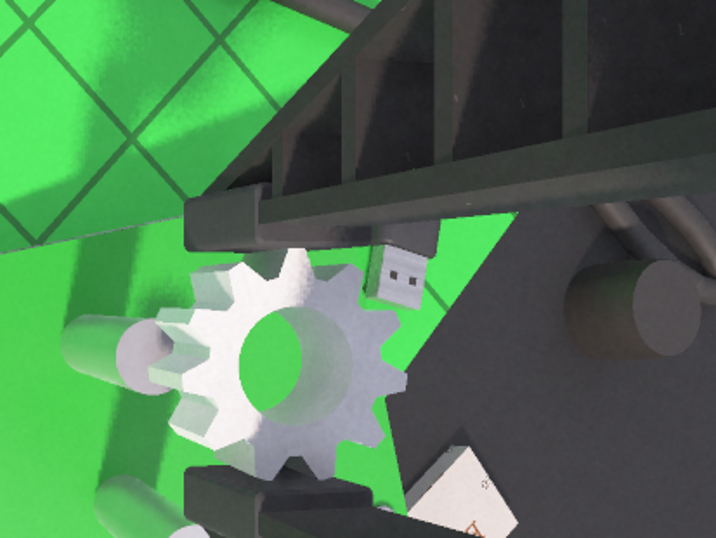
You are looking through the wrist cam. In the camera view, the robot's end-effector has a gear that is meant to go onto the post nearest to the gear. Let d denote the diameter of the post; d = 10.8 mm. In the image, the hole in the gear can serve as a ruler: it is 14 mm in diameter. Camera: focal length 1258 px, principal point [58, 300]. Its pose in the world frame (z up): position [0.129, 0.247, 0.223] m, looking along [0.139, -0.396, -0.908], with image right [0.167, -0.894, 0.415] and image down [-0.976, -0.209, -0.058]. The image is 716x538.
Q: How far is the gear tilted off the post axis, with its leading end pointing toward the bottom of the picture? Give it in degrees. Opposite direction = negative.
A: 0
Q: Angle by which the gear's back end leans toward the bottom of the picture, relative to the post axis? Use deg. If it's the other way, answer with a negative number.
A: 0
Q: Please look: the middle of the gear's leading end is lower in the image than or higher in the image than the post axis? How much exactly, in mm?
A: 0 mm
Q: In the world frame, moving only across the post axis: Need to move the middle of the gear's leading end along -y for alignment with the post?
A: no
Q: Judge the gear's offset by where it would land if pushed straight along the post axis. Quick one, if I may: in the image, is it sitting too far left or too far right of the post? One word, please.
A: right
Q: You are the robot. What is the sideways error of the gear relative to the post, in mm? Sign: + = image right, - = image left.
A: +10 mm
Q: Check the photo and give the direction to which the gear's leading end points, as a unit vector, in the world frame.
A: [0.11, -0.26, -0.96]
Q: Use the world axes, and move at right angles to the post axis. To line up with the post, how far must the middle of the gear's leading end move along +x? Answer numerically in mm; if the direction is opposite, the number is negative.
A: -2
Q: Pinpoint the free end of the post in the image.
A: [153, 356]
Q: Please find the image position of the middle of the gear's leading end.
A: [250, 359]
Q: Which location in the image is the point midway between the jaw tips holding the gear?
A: [235, 358]
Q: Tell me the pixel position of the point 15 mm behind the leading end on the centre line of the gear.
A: [288, 364]
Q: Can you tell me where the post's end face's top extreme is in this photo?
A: [153, 318]
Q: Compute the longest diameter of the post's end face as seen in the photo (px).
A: 76 px
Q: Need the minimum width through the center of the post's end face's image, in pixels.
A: 74 px
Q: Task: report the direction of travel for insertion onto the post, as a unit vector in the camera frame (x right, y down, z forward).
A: [-0.15, 0.00, 0.99]
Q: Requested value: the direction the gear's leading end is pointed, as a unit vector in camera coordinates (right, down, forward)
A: [-0.15, 0.00, 0.99]
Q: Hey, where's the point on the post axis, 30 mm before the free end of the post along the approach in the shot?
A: [210, 368]
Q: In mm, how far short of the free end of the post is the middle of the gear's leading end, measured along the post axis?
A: Hard to tell from nearly end-on: about 4 to 23 mm. A look from the side would help.
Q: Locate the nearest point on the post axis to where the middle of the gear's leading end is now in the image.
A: [178, 361]
